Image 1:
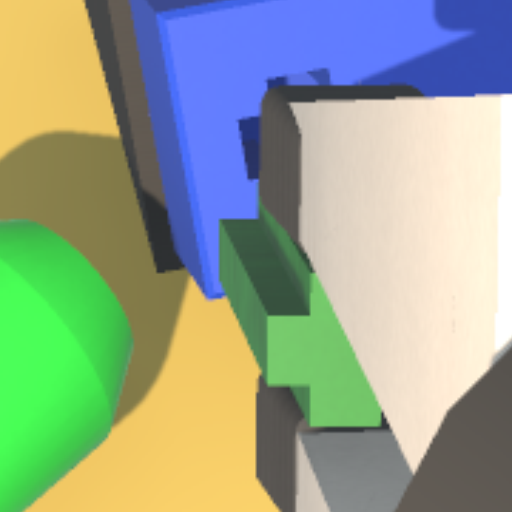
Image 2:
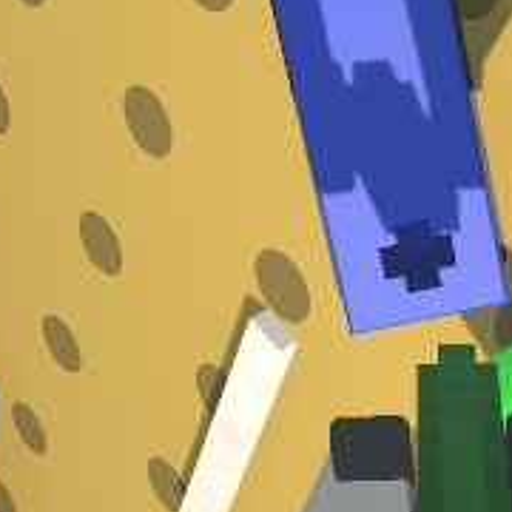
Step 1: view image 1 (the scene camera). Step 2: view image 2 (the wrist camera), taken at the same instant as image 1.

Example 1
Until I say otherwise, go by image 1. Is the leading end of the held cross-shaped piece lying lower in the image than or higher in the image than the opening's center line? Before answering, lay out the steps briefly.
Tip at (288, 249), opening at (308, 137)
Gap along the axis ≈ 30.2 mm
Pushed straight in, it lands at (233, 175)
Its miss has a component of 34.1 px toward the bottom of the picture
Scale that way ≈ 11.29 px/mm
Offset = 34.1 / 11.29 = 3.0 mm
So: lower
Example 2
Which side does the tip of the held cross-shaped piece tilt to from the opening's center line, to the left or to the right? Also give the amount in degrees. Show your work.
Tip at (288, 249)
30 mm back along its center line: (322, 309)
If it were straight, that would be at (351, 333)
The difference has a component of 28.0 px to the left
At about 13.2 px/mm, that's 28.0 / 13.2 = 2.1 mm
Its tail end leans asin(2.1 / 30) = 4° that way, so its tip points to the right
So: 4° right
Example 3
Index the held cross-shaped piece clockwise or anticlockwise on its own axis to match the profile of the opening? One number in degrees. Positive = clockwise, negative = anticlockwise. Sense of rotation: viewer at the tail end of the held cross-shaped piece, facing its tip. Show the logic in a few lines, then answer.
Across its tip, its midline runs from (219, 249) to (356, 249)
Matched to the opening, that would run from (220, 262) to (355, 237)
So it's rolled about 10° clockwise
So: -10
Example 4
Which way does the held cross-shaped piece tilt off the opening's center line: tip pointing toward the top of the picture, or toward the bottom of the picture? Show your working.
Tip at (288, 249)
30 mm back along its center line: (322, 309)
If it were straight, that would be at (351, 333)
The difference has a component of 25.8 px toward the top of the picture
At about 12.92 px/mm, that's 25.8 / 12.92 = 2.0 mm
Its tail end leans asin(2.0 / 30) = 4° that way, so its tip points toward the bottom of the picture
So: down
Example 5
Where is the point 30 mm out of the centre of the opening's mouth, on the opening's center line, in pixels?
(368, 207)
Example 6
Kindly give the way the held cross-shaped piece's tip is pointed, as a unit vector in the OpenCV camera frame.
[-0.20, -0.18, 0.96]
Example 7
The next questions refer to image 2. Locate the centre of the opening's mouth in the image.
(417, 256)
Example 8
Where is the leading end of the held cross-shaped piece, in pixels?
(456, 379)
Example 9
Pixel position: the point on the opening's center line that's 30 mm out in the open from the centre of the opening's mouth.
(432, 336)
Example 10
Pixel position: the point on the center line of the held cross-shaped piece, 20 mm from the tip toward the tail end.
(460, 460)
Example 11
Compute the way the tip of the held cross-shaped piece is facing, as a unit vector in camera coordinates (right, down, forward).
[0.04, -0.37, 0.93]
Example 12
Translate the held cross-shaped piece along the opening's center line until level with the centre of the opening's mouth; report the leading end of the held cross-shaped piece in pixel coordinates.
(439, 294)
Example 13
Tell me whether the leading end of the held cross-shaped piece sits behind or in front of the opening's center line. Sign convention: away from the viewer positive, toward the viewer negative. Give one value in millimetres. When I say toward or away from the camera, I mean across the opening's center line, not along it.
7.0
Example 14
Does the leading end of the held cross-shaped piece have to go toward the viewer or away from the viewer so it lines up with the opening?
toward
